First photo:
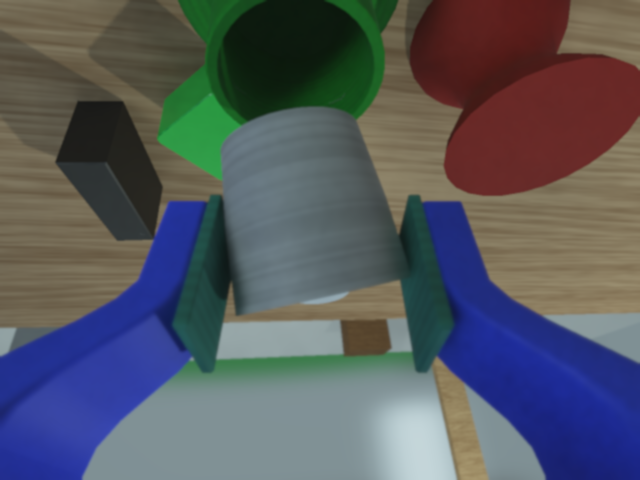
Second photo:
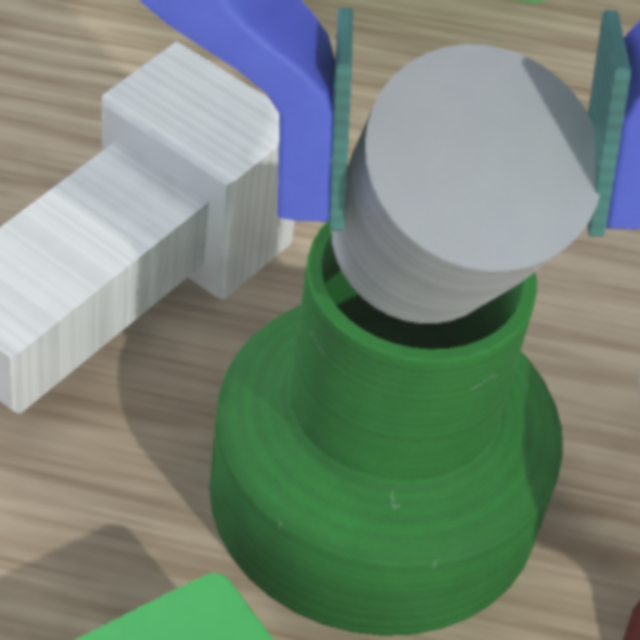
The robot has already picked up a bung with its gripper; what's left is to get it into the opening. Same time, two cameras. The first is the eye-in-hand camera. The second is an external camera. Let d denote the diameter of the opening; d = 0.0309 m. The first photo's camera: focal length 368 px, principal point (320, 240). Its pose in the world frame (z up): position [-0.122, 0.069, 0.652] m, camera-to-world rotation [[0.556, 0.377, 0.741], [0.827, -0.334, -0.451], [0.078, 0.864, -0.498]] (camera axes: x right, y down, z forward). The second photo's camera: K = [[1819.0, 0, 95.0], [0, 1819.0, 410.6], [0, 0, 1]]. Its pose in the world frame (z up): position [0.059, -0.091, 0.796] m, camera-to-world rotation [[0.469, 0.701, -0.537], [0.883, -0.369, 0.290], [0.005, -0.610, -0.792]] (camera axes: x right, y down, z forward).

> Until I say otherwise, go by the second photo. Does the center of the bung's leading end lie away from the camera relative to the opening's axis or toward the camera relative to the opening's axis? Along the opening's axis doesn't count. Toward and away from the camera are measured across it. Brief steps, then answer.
The second photo: leading end at (420, 236), opening at (421, 271)
The first photo: leading end at (290, 144), opening at (297, 78)
Let g be the gap along the axis, d the offset away from the second photo's camera, and s the offset to the right in the second photo
s ≈ -1.3 mm
In the second photo it looks 5.0 mm out along the axis: 0.68 g + 0.73 d = 5.0
In the first photo it looks 11.5 mm out along the axis: 0.59 g - 0.79 d + 0.14 s = 11.5
Solving: g = 12.9 mm, d = -5.2 mm
Answer: toward

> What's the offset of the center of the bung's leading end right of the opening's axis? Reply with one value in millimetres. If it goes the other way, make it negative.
-1.3

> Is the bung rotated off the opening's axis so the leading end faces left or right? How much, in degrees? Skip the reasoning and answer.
left, 12°

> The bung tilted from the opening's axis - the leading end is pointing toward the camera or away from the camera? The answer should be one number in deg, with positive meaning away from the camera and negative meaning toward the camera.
+20
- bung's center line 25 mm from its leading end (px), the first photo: (318, 270)
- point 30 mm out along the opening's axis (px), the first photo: (305, 200)
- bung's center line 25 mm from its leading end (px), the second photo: (473, 169)
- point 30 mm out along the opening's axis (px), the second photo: (453, 128)
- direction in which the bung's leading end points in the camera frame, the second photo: [-0.11, 0.26, 0.96]
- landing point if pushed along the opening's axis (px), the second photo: (408, 294)
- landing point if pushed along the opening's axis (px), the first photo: (288, 99)

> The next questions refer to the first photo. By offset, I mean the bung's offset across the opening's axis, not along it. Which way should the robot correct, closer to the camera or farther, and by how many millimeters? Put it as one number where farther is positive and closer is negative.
-4.9 mm
